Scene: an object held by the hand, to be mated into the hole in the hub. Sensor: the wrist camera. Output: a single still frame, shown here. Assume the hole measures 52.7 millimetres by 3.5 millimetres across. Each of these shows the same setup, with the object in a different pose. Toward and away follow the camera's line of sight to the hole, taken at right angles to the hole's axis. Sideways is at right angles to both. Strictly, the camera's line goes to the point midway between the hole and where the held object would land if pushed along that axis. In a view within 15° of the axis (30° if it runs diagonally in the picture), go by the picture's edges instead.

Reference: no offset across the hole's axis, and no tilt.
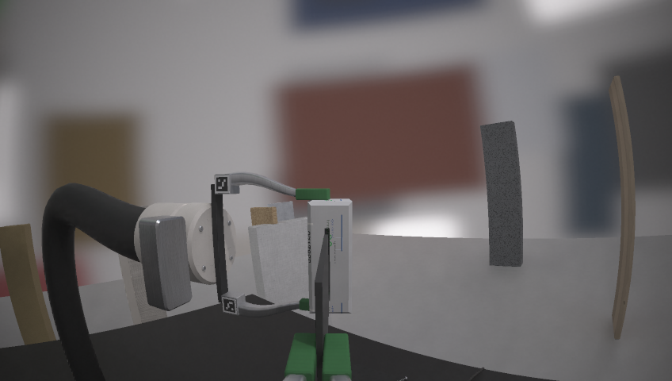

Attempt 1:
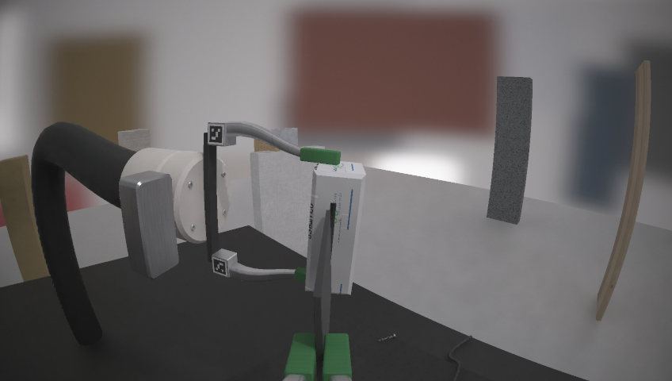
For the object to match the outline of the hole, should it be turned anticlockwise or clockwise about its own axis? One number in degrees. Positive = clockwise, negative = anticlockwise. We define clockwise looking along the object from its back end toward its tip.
+6
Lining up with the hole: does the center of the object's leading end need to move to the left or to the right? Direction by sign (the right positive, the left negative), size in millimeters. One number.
0
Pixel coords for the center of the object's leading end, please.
(328, 251)

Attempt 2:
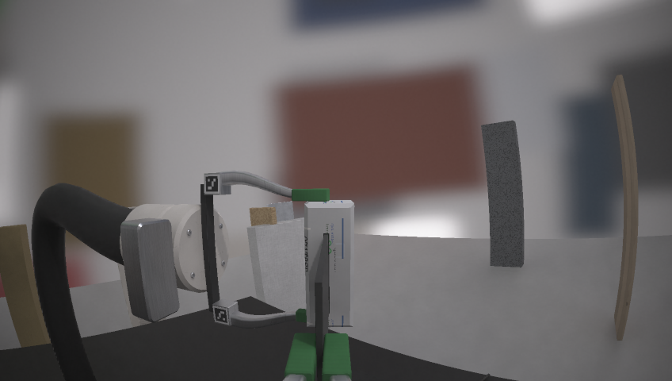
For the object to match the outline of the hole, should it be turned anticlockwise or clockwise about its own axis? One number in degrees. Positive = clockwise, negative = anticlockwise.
0
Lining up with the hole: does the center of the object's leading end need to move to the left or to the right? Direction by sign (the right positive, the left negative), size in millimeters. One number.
0
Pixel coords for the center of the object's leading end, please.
(326, 275)

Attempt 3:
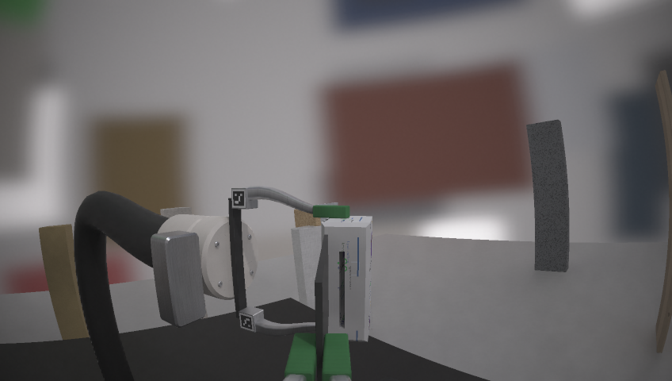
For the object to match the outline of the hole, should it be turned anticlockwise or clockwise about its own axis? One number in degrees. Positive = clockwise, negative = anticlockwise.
0
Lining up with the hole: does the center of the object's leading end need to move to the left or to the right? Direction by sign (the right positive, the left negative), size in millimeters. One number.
+13
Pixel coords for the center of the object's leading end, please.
(326, 275)

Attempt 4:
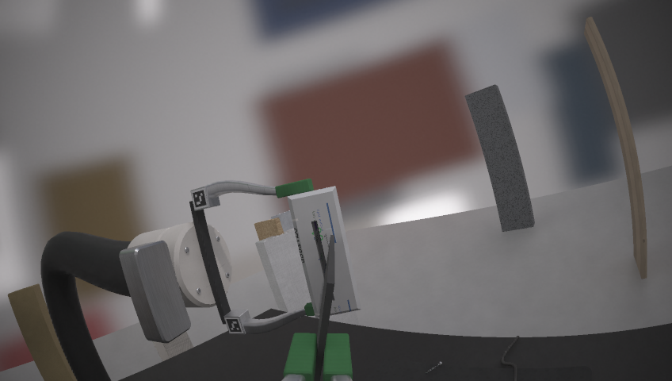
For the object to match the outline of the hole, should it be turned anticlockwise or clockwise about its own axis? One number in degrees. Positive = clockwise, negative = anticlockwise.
-20
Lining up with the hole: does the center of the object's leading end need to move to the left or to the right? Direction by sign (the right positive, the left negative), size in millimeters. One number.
-3
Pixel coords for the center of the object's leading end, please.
(326, 275)

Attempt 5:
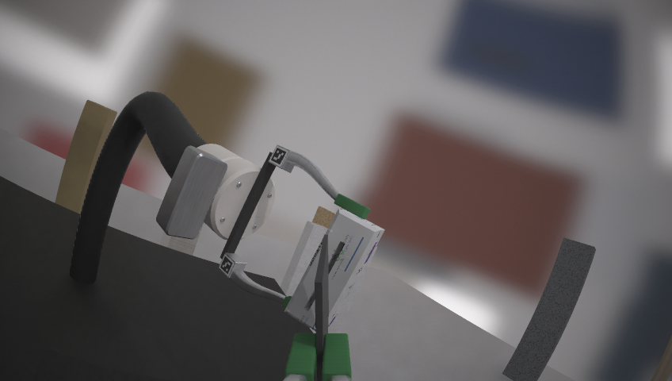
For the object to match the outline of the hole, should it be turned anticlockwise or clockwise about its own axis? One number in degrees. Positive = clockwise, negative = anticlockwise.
+28
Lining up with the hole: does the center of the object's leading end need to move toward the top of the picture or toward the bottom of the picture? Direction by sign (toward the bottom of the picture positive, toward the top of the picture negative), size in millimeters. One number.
0
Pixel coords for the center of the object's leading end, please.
(326, 275)

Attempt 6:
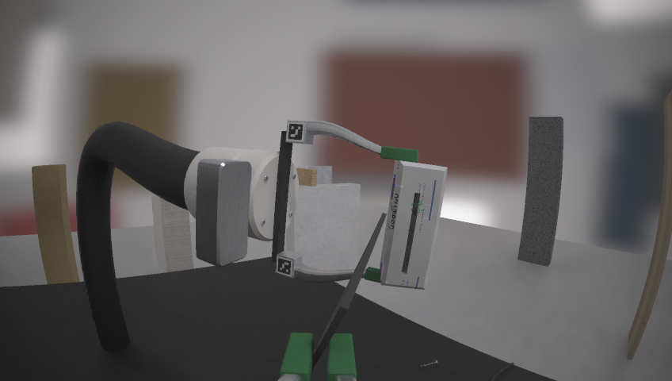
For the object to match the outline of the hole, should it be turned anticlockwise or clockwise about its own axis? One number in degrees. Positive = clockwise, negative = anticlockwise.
-17
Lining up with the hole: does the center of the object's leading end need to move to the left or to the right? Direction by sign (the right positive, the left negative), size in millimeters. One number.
+28
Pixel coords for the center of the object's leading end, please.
(366, 250)

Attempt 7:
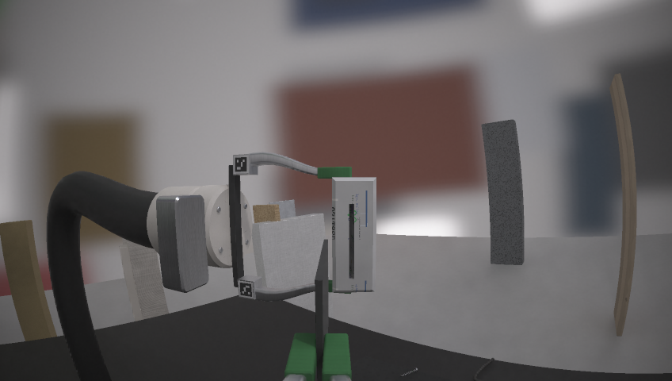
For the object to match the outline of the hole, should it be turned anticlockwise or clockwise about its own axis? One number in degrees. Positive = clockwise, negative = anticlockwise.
0
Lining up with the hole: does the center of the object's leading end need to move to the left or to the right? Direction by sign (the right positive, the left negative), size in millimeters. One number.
+17
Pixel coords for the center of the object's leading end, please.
(326, 280)
